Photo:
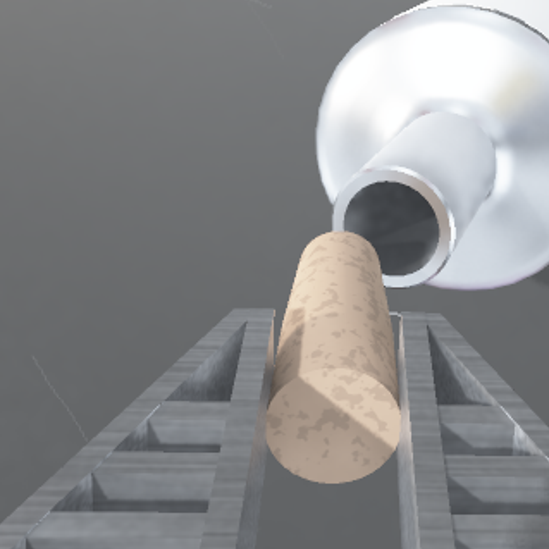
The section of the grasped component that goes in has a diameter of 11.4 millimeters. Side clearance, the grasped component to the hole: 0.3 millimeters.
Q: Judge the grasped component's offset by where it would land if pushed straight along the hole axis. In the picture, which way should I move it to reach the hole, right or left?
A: right

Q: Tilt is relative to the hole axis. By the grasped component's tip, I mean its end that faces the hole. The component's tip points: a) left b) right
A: a

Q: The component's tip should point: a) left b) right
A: b

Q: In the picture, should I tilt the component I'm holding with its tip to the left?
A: No

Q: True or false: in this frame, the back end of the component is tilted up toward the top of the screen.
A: False

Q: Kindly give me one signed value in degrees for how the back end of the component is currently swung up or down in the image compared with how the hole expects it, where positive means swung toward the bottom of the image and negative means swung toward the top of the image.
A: +7°

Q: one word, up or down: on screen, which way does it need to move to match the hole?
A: up
